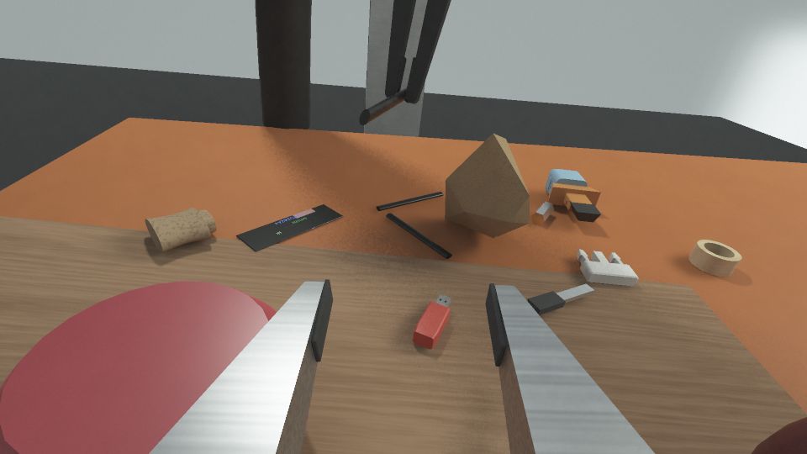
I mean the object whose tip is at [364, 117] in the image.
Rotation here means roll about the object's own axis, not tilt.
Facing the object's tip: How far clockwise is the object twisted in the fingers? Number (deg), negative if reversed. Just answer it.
20
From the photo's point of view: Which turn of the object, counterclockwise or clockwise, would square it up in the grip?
Counterclockwise
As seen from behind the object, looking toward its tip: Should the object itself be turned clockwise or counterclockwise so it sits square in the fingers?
Clockwise
